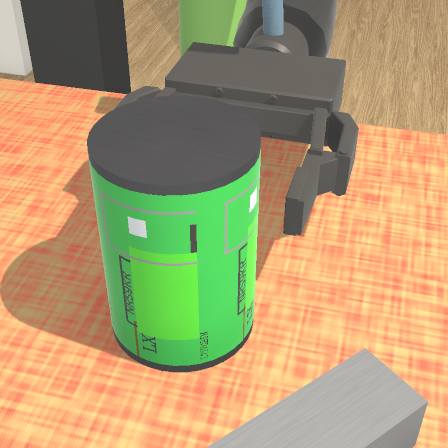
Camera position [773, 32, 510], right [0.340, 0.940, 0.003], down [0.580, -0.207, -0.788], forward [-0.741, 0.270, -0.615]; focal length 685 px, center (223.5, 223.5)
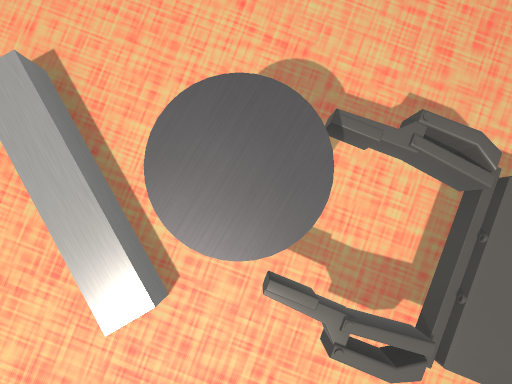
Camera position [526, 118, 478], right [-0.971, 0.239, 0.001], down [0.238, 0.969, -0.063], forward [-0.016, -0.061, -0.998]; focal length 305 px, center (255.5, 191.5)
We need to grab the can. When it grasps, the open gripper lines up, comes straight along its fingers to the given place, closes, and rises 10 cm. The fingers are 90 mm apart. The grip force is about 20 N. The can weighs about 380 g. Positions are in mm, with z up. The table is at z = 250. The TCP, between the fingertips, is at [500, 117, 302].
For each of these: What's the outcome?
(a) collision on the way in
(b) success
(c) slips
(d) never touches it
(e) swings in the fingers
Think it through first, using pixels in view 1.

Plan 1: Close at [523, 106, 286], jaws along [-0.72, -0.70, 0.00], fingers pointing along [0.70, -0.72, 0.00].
Open fingertips: [116, 233] and [275, 285]
Their height above the table: 36 mm
Way in: clear.
The fingers overlap it by 29 mm from their tips.
Width at the pads: 70 mm
Once gripped, the pads press on it about 15° from head-on.
Weight: about 380 g
Center of mass: [179, 236]
The pads can hold that.
Answer: b
